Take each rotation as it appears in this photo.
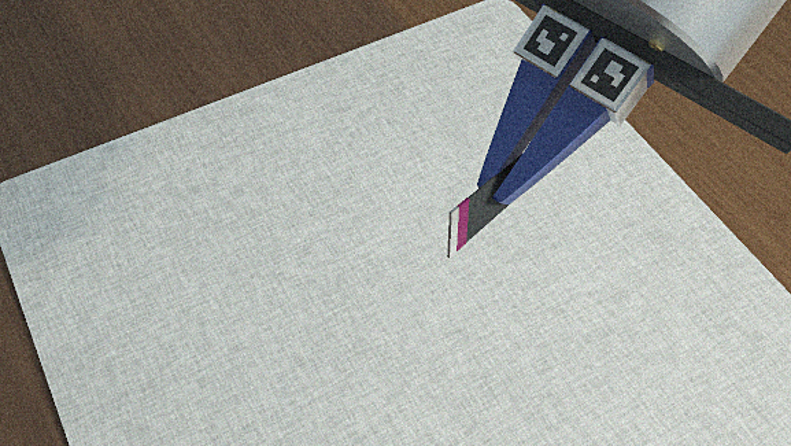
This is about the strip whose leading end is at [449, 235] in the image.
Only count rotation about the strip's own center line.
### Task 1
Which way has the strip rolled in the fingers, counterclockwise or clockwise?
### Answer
Counterclockwise
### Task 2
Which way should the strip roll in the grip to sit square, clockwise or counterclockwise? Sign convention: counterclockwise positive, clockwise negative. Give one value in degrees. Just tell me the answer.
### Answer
-17
